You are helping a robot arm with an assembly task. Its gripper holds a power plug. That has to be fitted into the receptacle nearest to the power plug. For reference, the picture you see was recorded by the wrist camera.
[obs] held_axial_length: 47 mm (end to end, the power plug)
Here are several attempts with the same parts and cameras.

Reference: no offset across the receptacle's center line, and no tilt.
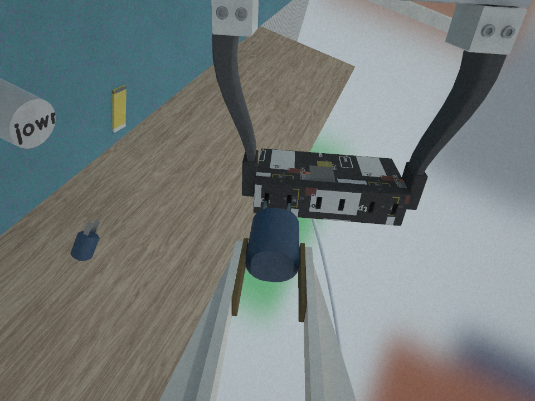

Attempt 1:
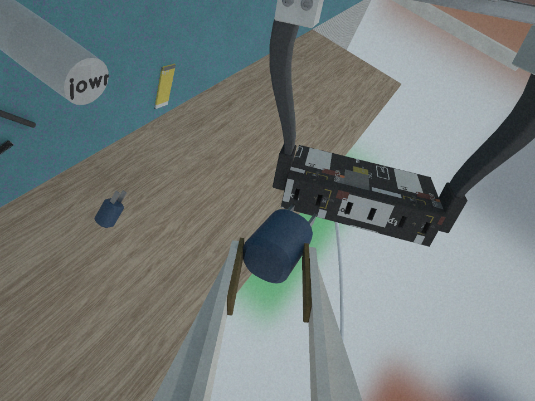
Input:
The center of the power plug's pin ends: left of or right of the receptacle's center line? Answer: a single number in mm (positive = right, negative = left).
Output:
-0.3

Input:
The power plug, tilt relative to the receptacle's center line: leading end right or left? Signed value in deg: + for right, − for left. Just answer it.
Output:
+14.5
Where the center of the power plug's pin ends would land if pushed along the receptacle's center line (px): (305, 204)
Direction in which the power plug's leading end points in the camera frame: [0.45, -0.44, 0.78]
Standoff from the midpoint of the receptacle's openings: 8.8 mm

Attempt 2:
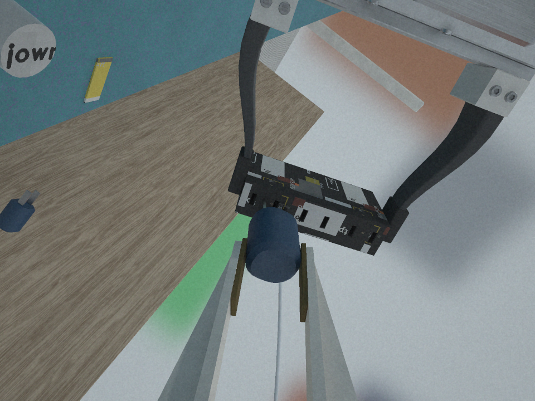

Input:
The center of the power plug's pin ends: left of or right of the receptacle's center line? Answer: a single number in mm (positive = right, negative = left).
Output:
+4.9

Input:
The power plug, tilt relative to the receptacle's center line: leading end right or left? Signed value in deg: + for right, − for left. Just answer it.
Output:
-2.1
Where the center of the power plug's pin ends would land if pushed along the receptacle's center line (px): (272, 206)
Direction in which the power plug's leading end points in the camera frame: [0.01, -0.53, 0.85]
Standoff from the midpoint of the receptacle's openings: 0.7 mm

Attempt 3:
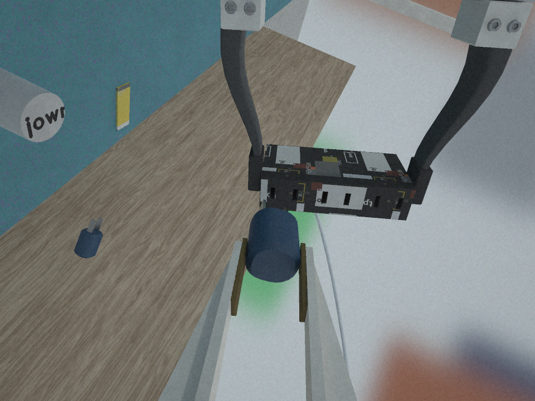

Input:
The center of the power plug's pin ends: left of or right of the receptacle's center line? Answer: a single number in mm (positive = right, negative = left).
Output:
-4.8

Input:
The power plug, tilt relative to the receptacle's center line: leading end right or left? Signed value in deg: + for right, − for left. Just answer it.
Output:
-2.5
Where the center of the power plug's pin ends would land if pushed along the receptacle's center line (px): (274, 197)
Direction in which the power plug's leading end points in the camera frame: [0.02, -0.52, 0.85]
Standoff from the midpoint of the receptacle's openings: 9.8 mm

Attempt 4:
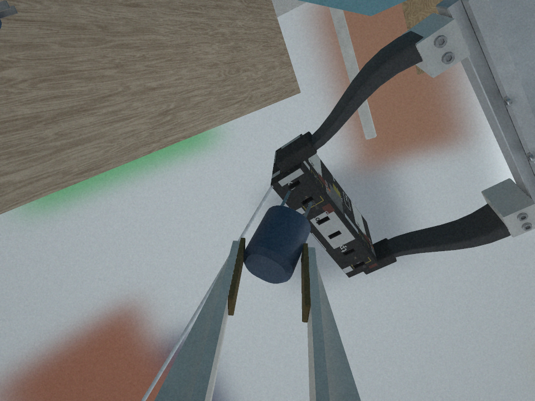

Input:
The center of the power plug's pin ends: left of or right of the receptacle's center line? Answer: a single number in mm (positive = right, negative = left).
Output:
-1.0

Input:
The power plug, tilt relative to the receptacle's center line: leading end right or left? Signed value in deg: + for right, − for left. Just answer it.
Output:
+17.7
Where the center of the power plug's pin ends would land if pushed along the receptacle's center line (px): (299, 189)
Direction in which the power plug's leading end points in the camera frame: [0.37, -0.64, 0.67]
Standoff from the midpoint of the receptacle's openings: 11.0 mm

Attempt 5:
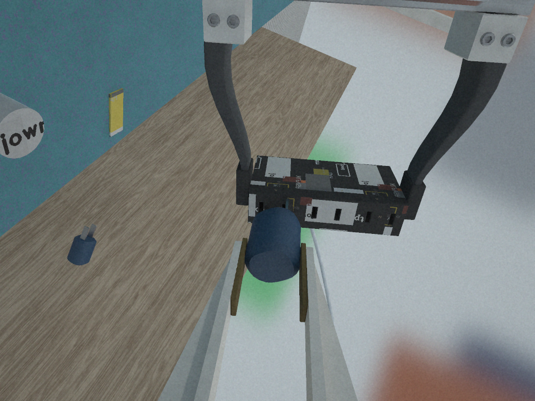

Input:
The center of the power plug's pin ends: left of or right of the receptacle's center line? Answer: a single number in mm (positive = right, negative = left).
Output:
+3.4

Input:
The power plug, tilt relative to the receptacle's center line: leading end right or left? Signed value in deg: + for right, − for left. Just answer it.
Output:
+1.2
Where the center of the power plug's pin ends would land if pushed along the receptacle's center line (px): (279, 206)
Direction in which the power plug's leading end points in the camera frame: [0.10, -0.54, 0.84]
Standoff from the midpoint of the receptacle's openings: 0.3 mm

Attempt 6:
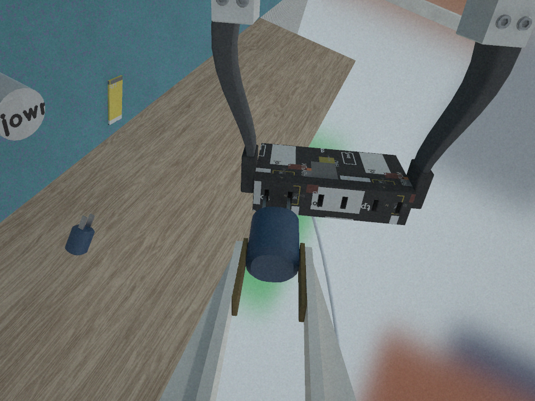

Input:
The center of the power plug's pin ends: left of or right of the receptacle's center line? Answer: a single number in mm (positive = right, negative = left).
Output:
-0.5

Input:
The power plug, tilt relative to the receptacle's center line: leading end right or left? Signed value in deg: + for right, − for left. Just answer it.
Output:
-0.7
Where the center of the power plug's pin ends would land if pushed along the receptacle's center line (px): (276, 199)
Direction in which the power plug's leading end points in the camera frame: [0.06, -0.62, 0.78]
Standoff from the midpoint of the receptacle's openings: 1.8 mm

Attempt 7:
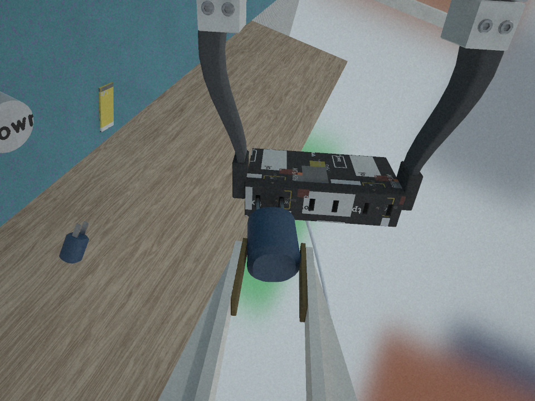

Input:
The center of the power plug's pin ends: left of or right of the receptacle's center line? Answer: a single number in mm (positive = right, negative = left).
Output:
0.0

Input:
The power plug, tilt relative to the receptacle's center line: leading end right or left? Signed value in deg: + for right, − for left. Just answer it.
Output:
-5.2
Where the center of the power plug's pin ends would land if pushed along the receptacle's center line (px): (269, 201)
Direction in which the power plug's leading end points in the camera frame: [-0.04, -0.60, 0.80]
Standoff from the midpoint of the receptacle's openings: 0.9 mm
